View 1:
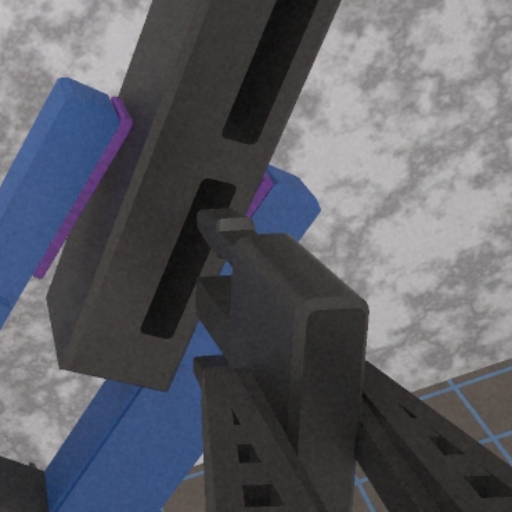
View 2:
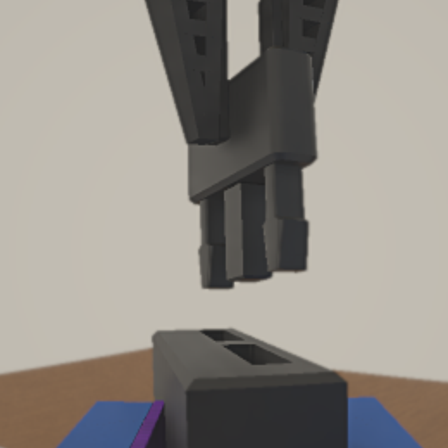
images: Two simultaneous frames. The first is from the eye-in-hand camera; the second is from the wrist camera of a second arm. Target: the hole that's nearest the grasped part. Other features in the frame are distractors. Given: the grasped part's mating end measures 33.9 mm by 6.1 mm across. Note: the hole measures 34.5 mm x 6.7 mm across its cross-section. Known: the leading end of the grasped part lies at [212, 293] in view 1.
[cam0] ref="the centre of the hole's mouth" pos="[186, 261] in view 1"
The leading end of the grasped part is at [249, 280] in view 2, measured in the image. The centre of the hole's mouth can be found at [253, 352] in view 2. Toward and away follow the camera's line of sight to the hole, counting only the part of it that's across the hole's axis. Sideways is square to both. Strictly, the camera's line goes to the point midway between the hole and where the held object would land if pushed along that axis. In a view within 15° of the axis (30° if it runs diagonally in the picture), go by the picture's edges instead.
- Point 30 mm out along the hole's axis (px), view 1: [242, 370]
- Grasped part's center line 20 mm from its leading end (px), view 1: [263, 359]
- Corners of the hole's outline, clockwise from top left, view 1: [203, 176], [238, 185], [171, 340], [138, 332]
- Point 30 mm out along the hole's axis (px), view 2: [248, 185]
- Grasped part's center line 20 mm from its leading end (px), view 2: [246, 173]
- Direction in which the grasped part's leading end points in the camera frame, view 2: [0.03, 0.99, -0.16]
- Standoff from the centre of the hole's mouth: 12.9 mm
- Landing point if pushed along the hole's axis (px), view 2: [251, 351]
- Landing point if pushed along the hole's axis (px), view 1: [191, 252]
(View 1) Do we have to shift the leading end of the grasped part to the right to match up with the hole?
No
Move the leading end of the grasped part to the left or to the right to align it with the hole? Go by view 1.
Left
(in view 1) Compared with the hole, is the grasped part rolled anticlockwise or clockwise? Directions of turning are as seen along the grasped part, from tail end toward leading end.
Anticlockwise
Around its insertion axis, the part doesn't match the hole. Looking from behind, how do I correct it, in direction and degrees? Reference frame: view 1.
Clockwise by 17.4°
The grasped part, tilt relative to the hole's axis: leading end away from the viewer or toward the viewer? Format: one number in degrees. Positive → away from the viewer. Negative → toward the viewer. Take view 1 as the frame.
4.4
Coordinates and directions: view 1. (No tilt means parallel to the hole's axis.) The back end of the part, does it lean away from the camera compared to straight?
No
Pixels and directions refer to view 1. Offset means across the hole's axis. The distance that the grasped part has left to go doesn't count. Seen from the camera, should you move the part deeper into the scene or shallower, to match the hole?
Deeper
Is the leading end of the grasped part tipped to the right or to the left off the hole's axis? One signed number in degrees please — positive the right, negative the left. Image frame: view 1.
-5.6
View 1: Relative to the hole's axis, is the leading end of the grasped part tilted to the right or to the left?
Left
